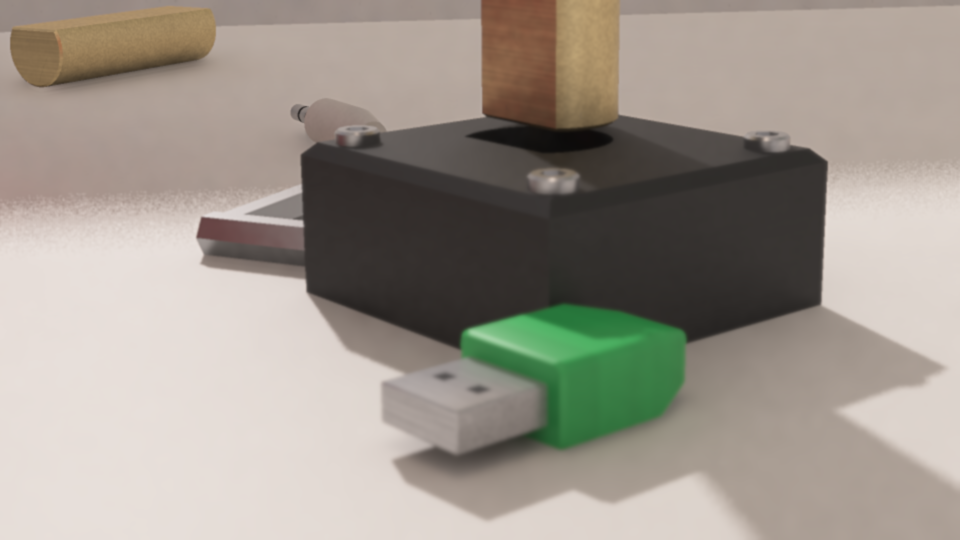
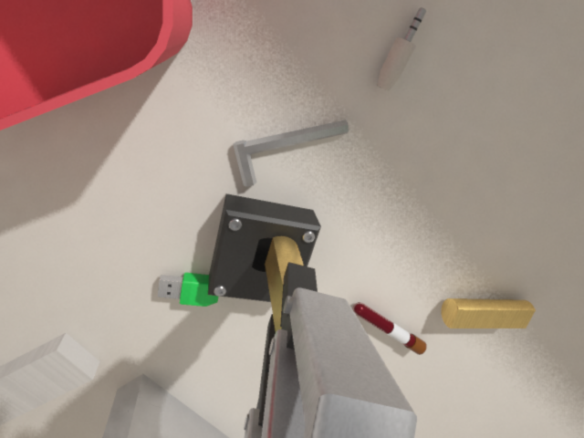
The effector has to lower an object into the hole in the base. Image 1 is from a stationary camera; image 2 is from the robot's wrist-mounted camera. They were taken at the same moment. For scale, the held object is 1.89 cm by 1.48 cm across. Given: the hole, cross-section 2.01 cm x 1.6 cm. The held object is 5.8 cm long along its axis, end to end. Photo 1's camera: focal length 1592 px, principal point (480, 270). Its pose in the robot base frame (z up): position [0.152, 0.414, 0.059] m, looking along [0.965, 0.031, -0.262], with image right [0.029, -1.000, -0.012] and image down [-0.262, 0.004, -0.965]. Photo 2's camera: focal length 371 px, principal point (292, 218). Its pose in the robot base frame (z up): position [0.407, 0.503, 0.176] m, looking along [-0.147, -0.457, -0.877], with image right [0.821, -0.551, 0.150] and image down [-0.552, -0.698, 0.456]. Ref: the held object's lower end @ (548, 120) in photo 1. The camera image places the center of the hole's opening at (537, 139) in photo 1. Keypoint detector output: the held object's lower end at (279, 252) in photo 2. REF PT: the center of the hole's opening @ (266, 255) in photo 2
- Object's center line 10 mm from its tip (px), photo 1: (548, 46)
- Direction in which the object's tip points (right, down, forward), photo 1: [0.01, 0.96, 0.26]
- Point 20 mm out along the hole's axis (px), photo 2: (271, 279)
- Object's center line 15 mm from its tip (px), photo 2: (283, 269)
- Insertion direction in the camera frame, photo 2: [-0.15, -0.46, 0.88]
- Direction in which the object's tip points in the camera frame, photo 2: [-0.15, -0.46, 0.88]
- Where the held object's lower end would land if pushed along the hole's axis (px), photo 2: (279, 250)
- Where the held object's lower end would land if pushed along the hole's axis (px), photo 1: (548, 130)

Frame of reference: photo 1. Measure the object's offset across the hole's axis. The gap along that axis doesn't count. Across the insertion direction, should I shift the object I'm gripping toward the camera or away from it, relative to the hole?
I should shift it toward the camera.

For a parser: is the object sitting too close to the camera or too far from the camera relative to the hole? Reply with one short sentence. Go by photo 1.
It is too far from the camera.

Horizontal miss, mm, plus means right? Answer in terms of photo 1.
1.5 mm

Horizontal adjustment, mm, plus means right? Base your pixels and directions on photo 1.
-1.5 mm
